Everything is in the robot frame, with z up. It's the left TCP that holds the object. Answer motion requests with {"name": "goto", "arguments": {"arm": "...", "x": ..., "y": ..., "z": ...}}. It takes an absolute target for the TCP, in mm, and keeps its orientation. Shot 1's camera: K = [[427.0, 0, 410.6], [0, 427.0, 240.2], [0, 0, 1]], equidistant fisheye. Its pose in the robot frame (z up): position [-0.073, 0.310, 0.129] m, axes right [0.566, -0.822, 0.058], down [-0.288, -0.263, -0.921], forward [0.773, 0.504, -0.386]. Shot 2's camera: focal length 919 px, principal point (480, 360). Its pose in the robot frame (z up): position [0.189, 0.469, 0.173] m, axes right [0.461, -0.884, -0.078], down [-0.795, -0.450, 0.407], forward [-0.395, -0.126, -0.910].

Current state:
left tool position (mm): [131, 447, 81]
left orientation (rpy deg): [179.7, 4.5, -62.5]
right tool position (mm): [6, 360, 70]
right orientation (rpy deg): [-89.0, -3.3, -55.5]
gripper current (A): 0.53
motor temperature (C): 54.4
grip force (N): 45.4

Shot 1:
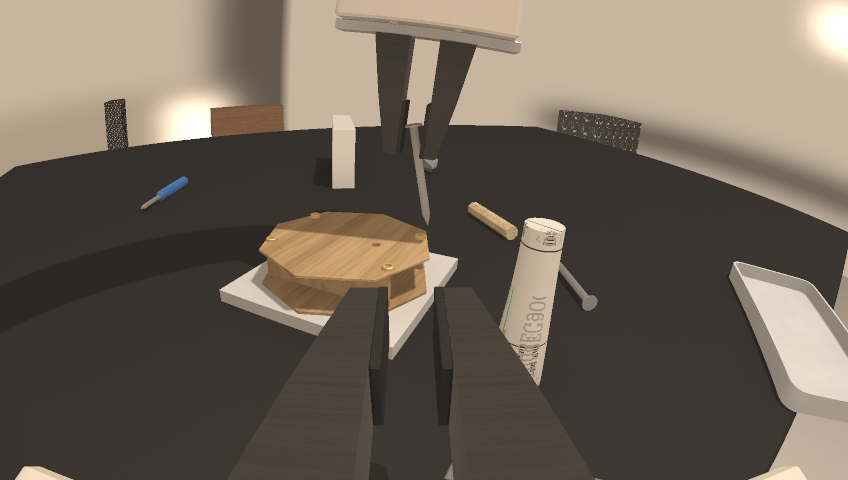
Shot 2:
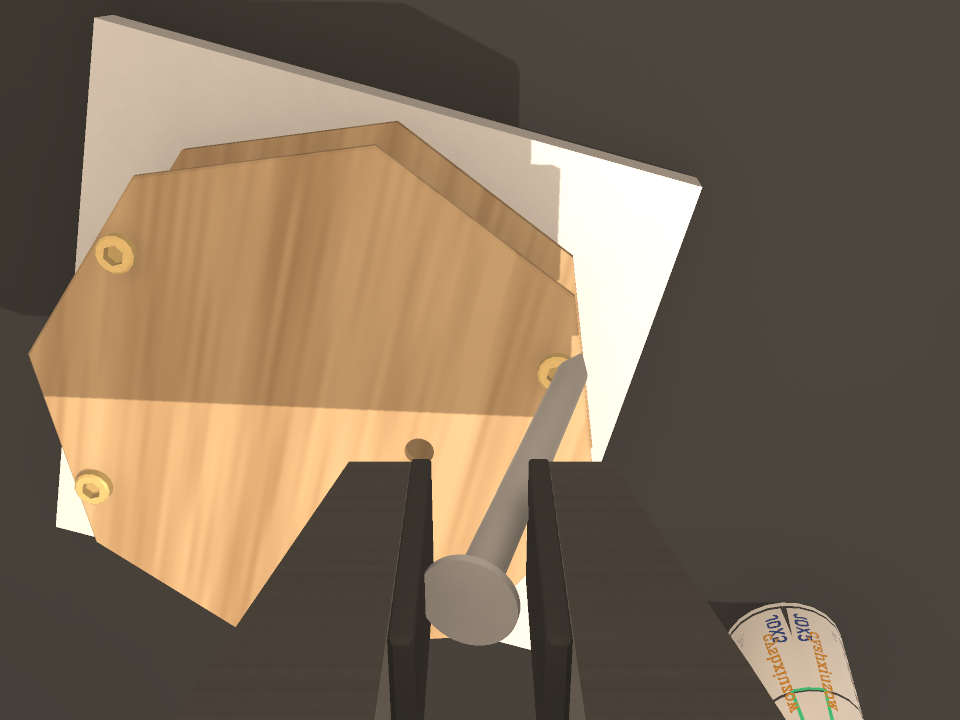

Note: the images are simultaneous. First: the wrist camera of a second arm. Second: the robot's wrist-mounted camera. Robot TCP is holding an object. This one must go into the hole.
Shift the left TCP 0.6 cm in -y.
{"name": "goto", "arguments": {"arm": "left", "x": 131, "y": 441, "z": 81}}
